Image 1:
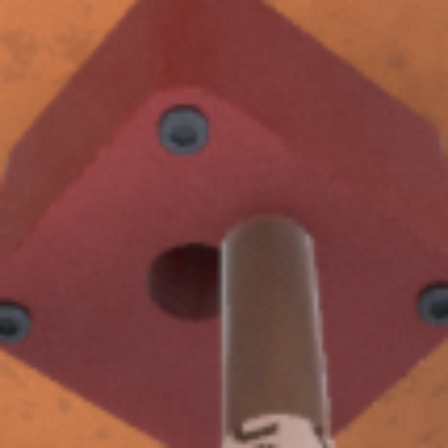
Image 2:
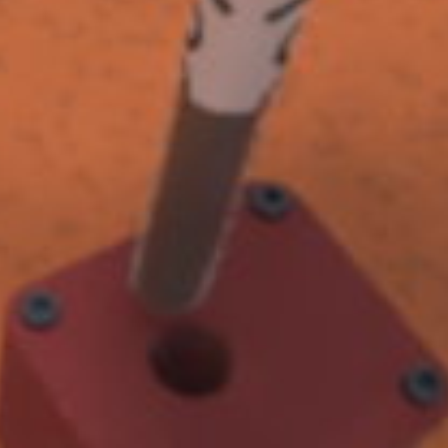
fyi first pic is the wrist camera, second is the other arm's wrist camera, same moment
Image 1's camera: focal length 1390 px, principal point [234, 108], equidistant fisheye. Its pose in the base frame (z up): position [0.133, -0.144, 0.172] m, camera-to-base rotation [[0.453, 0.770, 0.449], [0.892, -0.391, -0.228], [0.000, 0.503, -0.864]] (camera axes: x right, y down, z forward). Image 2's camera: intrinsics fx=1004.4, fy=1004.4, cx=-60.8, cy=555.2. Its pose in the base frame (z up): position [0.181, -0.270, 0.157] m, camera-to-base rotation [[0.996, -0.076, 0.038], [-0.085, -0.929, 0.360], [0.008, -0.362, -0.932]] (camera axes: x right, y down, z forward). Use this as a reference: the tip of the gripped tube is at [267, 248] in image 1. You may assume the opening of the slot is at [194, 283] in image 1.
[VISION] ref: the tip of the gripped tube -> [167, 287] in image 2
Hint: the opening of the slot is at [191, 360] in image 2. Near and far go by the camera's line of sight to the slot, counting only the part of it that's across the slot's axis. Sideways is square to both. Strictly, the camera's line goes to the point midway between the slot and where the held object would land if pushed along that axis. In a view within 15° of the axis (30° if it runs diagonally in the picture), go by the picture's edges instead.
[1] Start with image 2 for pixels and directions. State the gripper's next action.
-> Tilt the gripped tube's tail end 2° right, pivoting on its tip. Shift the gripped tube 7 mm right and 9 mm to the near side. Then guide it straight in.
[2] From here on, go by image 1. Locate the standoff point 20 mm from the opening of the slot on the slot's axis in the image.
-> [190, 391]
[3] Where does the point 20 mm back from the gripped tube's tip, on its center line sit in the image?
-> [272, 351]
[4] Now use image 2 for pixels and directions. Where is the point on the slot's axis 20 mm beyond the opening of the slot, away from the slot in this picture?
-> [230, 272]
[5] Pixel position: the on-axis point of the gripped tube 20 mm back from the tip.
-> [196, 187]
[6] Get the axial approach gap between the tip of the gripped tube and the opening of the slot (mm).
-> 2 mm
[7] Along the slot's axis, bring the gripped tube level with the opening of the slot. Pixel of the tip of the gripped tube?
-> [163, 296]
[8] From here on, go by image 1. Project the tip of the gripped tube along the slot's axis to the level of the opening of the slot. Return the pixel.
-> [266, 238]
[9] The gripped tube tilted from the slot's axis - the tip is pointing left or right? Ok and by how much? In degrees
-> 0°
